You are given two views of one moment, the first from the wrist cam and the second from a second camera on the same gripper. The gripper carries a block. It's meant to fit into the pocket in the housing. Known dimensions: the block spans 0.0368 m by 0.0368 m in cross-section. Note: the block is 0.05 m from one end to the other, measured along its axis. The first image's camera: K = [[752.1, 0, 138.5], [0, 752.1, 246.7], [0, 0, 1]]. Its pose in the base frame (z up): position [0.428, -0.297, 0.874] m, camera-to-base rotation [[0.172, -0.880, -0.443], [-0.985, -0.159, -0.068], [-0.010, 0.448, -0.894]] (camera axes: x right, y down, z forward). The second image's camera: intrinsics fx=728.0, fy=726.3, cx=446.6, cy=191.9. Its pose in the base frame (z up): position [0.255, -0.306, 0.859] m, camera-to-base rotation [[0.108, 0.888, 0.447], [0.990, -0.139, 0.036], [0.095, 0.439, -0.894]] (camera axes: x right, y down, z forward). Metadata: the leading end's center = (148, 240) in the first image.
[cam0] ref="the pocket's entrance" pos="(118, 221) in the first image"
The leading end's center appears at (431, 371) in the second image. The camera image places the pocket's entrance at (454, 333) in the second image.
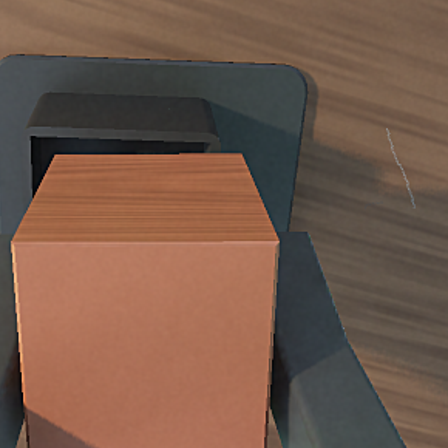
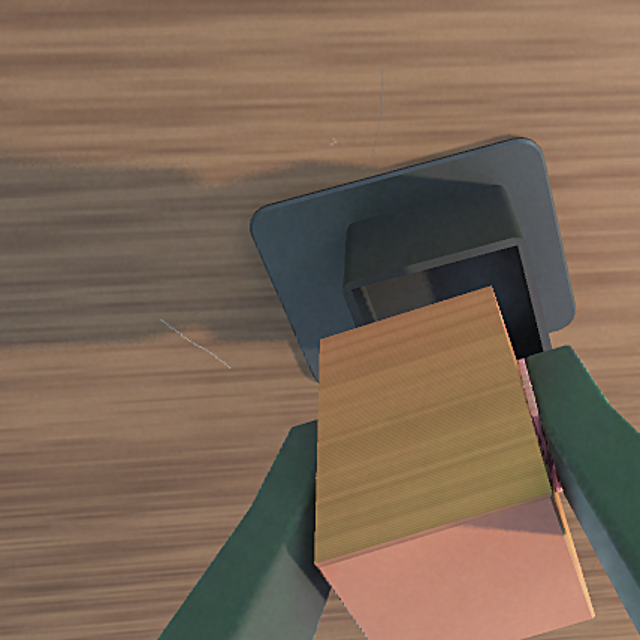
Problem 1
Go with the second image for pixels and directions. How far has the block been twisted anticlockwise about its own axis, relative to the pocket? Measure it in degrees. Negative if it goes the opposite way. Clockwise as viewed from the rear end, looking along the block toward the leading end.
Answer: +2.7
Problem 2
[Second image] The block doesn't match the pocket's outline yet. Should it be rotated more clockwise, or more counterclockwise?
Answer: It should be rotated more clockwise.
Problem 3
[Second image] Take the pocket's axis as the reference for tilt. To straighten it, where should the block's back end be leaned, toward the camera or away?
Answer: It should be leaned toward the camera.
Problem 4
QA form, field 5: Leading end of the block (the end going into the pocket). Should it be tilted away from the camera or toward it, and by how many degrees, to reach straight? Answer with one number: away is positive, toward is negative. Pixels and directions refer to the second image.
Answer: 5.2°
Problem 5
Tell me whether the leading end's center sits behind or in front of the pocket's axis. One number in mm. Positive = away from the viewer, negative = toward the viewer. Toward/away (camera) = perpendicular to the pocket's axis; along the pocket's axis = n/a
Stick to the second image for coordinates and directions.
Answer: +1
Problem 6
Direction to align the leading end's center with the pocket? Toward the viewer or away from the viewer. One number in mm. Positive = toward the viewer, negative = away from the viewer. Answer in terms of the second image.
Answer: +1
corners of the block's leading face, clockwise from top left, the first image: (58, 156), (238, 155), (232, 318), (66, 318)
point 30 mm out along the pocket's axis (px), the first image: (113, 290)
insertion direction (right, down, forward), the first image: [0.01, -0.45, 0.89]
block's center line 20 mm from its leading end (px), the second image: (442, 445)
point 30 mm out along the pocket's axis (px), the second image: (471, 429)
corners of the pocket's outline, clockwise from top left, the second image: (351, 289), (517, 245), (549, 374), (398, 413)
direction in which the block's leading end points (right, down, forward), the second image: [-0.13, -0.51, 0.85]
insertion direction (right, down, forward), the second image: [-0.09, -0.44, 0.89]
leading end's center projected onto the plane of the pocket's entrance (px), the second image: (428, 342)
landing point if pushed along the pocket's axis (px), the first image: (148, 220)
